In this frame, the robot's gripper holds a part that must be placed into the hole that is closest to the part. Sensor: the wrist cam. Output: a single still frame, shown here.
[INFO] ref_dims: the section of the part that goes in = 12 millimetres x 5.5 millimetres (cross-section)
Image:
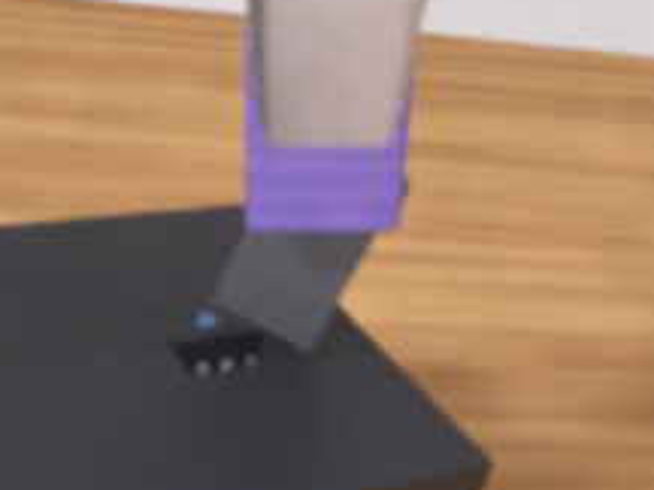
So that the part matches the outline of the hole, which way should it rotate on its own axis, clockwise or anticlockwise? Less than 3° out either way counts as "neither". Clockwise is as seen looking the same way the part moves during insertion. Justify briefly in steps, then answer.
Across its tip, its midline runs from (213, 293) to (310, 344)
Matched to the hole, that would run from (218, 312) to (303, 325)
So it's rolled about 41° clockwise
=> Anticlockwise
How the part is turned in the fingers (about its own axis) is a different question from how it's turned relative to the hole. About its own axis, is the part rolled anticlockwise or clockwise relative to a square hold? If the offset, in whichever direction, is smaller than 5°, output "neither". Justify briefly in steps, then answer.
Across its tip, its midline runs from (213, 293) to (310, 344)
Square in the fingers, that would run from (212, 299) to (310, 338)
So it's rolled about 16° clockwise
=> Clockwise
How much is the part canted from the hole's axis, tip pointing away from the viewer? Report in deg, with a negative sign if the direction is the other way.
-8
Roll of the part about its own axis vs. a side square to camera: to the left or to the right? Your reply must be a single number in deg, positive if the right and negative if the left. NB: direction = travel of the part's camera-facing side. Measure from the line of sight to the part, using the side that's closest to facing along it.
3
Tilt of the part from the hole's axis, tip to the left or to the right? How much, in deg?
Left, 15°
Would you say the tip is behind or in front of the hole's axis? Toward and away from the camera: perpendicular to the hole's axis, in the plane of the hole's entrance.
Behind
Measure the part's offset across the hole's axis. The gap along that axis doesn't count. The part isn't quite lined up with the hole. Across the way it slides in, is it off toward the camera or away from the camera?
away
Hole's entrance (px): (230, 351)
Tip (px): (262, 319)
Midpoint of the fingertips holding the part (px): (317, 181)
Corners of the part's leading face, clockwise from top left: (218, 285), (313, 335), (308, 354), (208, 302)
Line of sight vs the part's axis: 67°
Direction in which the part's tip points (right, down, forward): [-0.43, 0.84, 0.34]
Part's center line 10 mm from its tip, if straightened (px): (280, 240)
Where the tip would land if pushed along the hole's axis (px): (258, 333)
